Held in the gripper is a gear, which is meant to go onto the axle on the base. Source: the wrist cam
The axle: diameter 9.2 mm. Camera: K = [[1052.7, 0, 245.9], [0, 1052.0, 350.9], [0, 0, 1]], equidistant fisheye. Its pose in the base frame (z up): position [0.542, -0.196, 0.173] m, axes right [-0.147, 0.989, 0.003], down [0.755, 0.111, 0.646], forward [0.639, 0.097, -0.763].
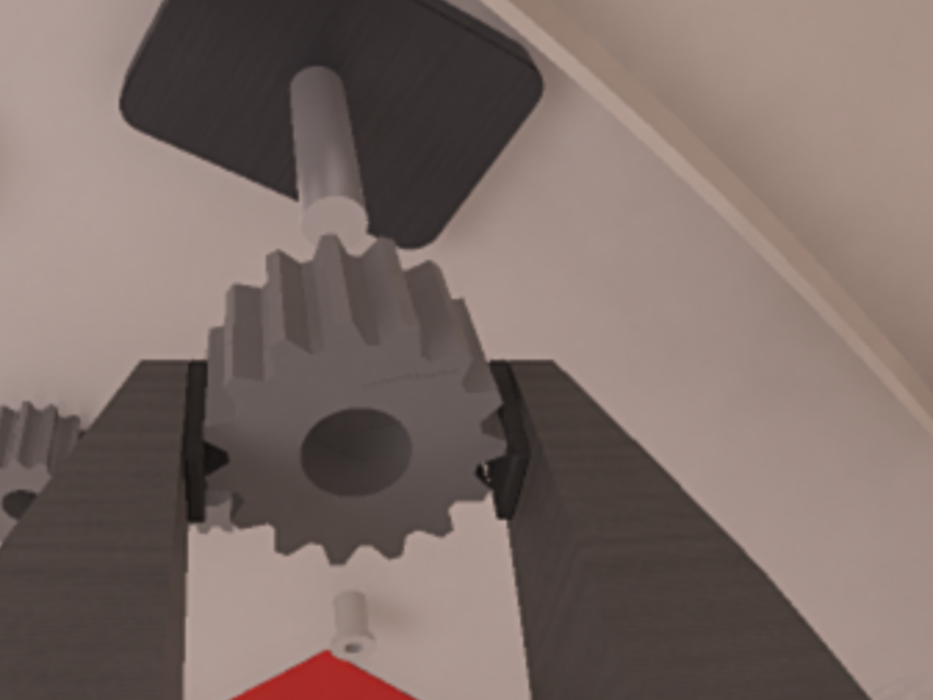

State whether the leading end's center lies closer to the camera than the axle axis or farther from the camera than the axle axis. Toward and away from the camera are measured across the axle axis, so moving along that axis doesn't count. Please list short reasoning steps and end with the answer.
Leading end at (341, 354), axle at (334, 224)
Gap along the axis ≈ 30.3 mm
Pushed straight on, it lands at (324, 210)
Its miss has a component of 15.1 px closer to the camera
Scale that way ≈ 6.09 px/mm
Offset = 15.1 / 6.09 = 2.5 mm
Final answer: closer
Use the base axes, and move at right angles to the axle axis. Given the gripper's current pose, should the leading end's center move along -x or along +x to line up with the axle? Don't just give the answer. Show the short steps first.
Move right ≈ 1.1 mm, along [-0.29, 0.96, 0.00]
Move farther from the camera ≈ 2.5 mm, along [0.96, 0.29, 0.00]
x: 1.1 × -0.29 + 2.5 × 0.96 = 2.1 mm
Final answer: +x
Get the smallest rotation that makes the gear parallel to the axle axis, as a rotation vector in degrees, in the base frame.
[-1, 8, 0]
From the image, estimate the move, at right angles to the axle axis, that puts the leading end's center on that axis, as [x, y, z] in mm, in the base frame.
[2.1, 1.8, 0.0]
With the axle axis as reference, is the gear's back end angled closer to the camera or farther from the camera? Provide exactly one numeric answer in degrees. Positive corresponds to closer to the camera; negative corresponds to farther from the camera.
8
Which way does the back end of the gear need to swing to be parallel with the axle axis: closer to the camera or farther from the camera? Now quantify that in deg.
8 deg farther
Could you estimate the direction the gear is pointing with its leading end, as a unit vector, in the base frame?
[0.14, 0.02, -0.99]
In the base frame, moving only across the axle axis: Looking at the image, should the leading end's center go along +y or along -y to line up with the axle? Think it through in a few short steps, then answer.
Move right ≈ 1.1 mm, along [-0.29, 0.96, 0.00]
Move farther from the camera ≈ 2.5 mm, along [0.96, 0.29, 0.00]
y: 1.1 × 0.96 + 2.5 × 0.29 = 1.8 mm
Final answer: +y
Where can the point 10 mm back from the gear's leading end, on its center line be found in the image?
(348, 404)
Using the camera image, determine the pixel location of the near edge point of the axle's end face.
(331, 196)
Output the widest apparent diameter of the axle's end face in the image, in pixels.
66
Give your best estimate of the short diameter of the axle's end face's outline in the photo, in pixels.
55
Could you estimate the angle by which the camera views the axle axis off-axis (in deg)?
34
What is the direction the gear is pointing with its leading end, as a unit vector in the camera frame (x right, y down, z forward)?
[-0.01, -0.53, 0.85]
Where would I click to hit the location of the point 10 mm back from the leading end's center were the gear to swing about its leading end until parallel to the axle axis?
(347, 415)
